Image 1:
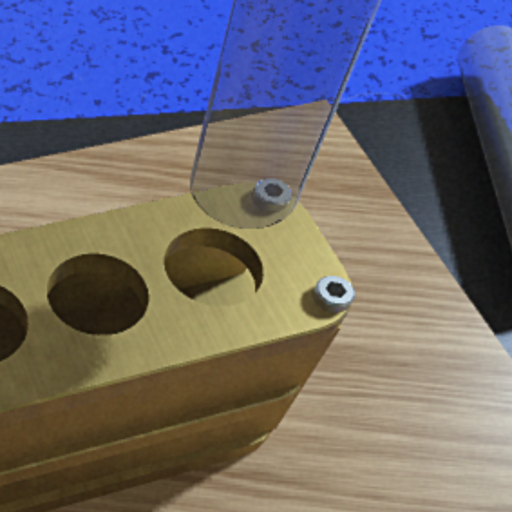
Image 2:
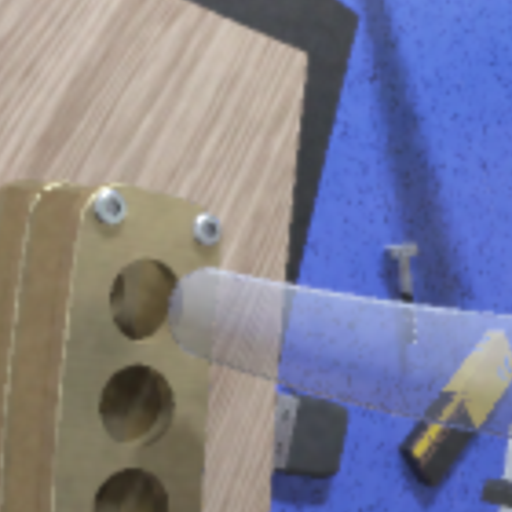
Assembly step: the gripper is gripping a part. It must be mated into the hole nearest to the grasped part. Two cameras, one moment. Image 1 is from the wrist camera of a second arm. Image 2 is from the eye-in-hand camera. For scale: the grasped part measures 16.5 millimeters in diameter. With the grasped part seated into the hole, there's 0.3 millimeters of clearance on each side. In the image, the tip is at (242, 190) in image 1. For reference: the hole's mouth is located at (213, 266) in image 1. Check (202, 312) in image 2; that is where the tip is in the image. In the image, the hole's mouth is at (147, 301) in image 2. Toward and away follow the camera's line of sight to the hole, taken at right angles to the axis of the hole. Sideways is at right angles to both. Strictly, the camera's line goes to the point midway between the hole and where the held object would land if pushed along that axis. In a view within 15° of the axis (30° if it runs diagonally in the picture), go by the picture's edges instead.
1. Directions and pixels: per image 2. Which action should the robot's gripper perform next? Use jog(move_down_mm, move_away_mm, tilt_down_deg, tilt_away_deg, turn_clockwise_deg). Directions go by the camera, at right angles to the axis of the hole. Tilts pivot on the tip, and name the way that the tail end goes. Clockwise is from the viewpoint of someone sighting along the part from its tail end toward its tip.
jog(0.0, 0.0, -4, -1, 0)
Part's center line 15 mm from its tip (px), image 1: (267, 114)
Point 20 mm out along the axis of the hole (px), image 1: (247, 179)
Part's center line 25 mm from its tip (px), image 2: (302, 338)
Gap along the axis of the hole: 18 mm
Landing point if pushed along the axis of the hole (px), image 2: (147, 301)
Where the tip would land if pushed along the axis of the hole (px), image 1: (213, 265)
